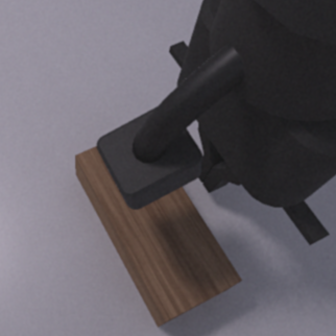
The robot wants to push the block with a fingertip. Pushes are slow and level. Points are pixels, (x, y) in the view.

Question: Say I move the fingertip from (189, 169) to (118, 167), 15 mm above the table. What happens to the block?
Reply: It slides, and turns counterclockwise by about 30° (seen from above).
